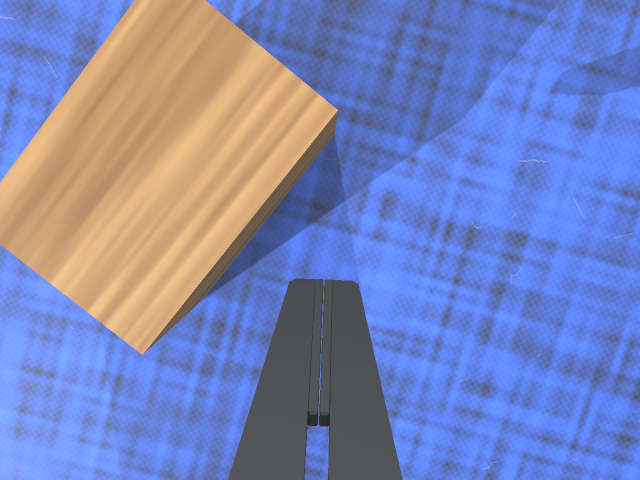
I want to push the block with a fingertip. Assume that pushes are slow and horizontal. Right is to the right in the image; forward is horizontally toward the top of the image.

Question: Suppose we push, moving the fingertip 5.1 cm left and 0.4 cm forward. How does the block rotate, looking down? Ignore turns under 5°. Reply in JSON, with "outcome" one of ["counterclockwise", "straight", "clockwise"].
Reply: {"outcome": "clockwise"}

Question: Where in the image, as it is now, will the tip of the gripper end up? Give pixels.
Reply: [113, 266]

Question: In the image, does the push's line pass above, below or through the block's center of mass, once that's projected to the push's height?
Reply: Below it
